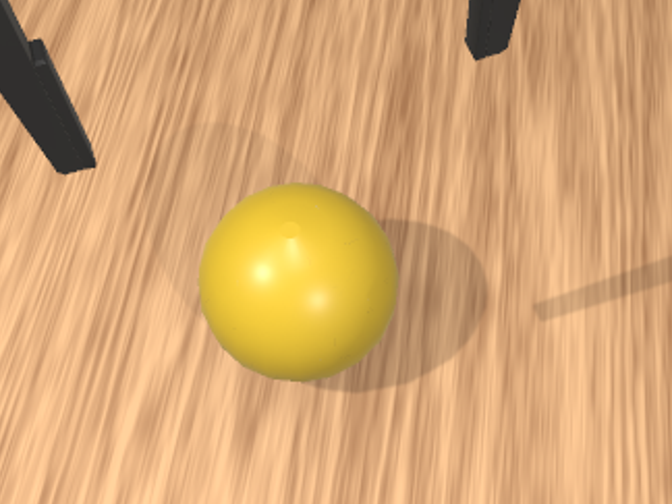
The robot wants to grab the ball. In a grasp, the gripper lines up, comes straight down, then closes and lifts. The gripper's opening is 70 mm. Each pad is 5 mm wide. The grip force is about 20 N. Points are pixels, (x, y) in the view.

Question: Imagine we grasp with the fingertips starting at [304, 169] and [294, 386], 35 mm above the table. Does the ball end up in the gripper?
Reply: Yes
